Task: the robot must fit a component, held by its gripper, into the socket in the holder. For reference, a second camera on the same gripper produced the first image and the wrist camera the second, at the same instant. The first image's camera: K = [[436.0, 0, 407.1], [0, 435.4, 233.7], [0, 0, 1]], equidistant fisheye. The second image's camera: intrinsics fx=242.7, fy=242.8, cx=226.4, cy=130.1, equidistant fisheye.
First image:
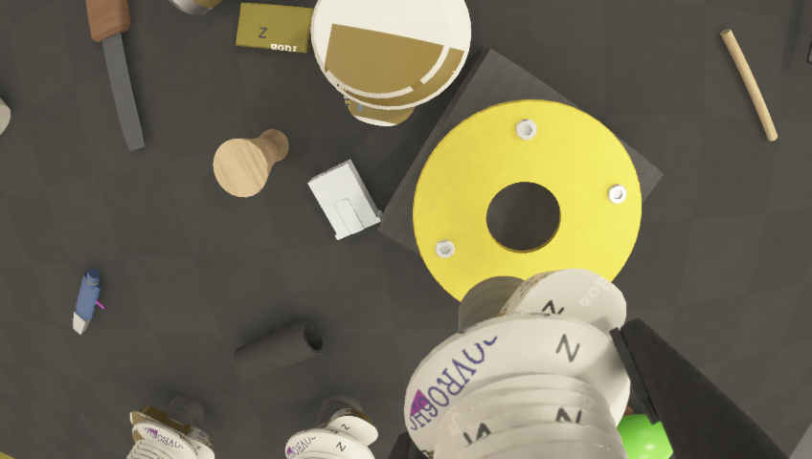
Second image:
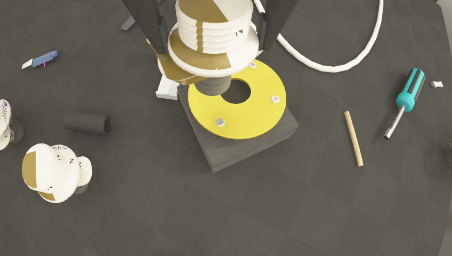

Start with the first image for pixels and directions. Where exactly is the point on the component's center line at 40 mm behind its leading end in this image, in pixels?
[523, 433]

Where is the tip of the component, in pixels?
[500, 311]

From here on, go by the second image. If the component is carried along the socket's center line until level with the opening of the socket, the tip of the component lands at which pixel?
[213, 102]

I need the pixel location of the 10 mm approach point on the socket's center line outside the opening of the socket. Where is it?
[236, 81]

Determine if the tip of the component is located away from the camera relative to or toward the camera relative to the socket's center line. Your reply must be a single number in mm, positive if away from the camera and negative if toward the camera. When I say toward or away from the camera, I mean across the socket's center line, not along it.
-9.8

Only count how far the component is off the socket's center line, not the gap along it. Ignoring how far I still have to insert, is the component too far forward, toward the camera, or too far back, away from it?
It's too far forward.

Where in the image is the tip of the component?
[212, 81]

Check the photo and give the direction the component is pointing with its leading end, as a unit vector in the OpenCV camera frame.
[-0.06, 0.39, 0.92]

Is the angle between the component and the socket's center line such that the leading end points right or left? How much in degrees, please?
Left, 3°

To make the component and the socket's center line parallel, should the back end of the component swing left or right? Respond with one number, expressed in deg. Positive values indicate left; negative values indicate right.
3

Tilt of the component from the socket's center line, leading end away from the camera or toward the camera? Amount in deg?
Away, 1°

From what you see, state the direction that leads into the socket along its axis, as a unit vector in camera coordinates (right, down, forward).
[-0.02, 0.41, 0.91]

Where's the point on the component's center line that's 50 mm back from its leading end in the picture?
[214, 13]

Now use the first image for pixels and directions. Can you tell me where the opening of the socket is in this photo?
[524, 218]

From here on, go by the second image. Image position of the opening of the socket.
[235, 90]

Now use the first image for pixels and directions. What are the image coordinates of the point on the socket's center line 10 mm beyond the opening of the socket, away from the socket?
[528, 232]

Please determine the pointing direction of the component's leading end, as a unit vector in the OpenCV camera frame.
[0.08, -0.38, 0.92]

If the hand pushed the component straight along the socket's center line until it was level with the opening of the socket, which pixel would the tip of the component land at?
[495, 268]

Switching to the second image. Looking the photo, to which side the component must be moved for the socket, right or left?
Right

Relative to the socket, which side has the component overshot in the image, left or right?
Left
